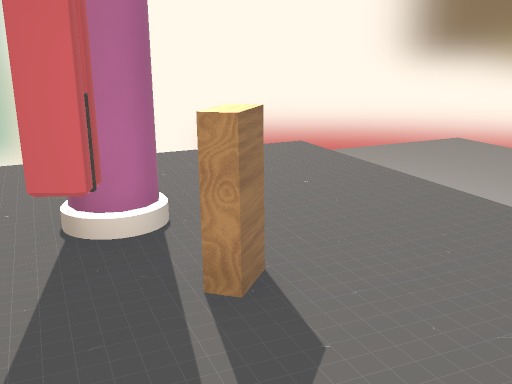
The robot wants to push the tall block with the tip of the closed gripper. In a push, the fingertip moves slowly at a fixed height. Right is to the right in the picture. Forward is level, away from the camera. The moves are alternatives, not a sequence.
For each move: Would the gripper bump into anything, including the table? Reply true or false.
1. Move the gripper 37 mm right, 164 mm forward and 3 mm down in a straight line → true
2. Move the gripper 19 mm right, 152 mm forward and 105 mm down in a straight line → true
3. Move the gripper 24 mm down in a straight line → false
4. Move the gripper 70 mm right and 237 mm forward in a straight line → true
